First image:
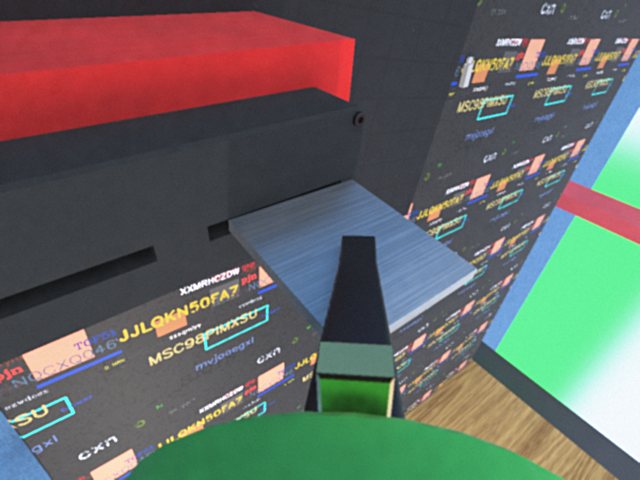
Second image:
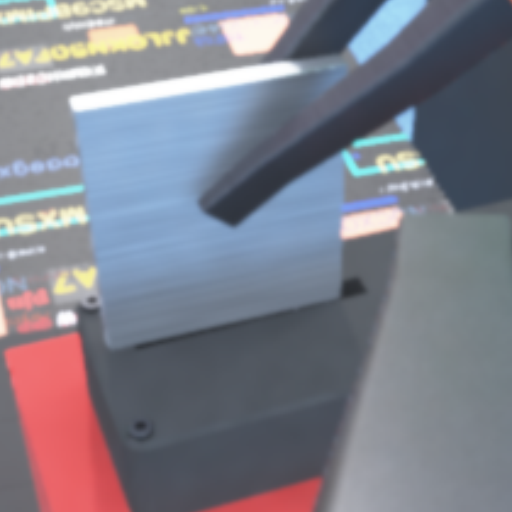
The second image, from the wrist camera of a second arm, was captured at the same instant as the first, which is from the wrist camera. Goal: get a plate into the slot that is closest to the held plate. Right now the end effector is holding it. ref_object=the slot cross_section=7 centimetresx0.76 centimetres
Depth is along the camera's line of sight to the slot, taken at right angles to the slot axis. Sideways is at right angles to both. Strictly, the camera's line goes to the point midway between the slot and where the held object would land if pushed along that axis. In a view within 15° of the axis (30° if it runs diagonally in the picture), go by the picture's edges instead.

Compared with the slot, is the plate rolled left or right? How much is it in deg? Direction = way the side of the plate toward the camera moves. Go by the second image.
1 degree left
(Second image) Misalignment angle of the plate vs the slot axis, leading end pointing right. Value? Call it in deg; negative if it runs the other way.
+1
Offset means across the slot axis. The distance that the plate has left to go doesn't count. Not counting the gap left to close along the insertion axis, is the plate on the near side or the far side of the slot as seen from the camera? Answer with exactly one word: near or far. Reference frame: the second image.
near
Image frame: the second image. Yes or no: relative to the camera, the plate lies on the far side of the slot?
No
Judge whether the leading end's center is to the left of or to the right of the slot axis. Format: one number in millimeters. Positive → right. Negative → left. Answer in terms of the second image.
-7
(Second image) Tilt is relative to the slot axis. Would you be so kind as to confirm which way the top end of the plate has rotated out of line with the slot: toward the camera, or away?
Away
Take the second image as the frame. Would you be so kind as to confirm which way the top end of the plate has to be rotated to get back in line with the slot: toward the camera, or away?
Toward
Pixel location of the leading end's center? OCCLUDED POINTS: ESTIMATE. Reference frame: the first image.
(296, 202)
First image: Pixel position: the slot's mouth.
(281, 207)
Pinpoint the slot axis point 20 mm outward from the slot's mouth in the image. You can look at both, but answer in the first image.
(307, 229)
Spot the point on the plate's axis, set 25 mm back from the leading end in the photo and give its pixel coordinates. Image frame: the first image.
(330, 232)
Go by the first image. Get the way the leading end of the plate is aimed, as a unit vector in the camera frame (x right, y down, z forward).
[-0.61, -0.56, 0.56]
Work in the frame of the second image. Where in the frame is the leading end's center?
(225, 318)
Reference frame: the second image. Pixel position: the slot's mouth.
(251, 311)
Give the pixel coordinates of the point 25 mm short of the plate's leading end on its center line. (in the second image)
(221, 246)
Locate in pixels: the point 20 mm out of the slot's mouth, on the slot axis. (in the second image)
(250, 258)
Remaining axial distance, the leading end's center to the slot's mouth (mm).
0 mm
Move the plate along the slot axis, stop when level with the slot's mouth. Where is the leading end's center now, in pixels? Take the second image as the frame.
(225, 318)
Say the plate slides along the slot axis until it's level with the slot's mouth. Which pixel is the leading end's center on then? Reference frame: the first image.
(295, 202)
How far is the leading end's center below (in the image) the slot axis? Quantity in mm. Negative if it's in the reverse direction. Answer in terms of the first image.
-6
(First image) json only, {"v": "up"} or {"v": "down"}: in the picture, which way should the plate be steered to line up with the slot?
{"v": "down"}
